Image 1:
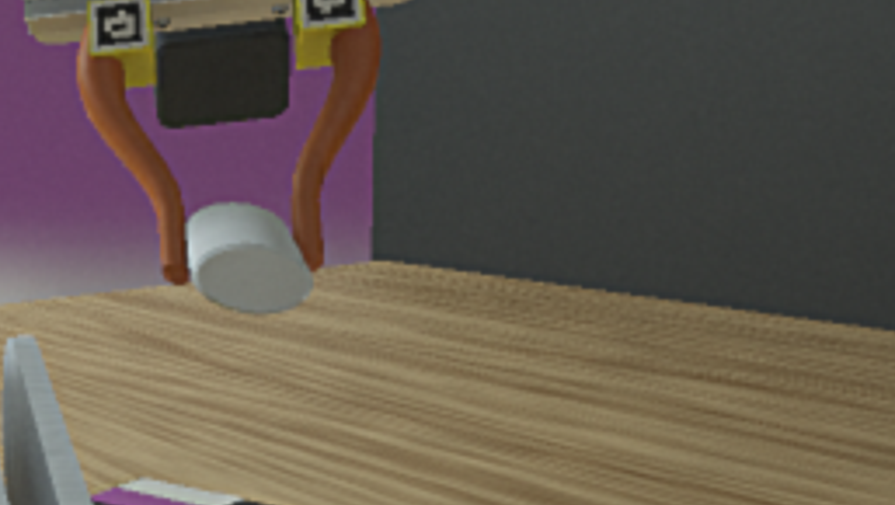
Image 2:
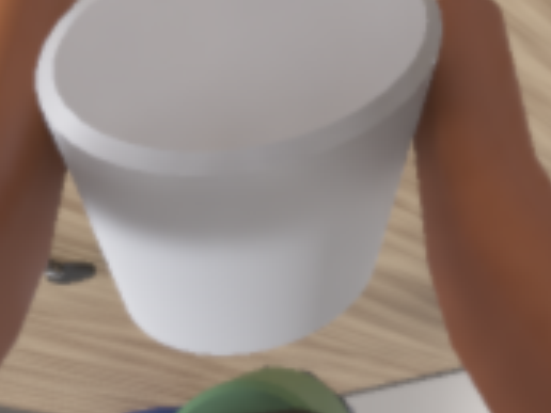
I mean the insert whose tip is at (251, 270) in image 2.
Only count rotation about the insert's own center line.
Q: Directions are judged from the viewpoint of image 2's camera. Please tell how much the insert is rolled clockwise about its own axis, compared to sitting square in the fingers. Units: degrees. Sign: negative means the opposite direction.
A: -12
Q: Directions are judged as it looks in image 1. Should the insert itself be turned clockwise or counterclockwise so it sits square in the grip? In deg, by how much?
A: 12° counterclockwise
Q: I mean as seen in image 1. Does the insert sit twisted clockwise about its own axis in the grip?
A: yes
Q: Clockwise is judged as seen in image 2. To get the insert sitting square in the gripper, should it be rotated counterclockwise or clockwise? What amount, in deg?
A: 12° clockwise
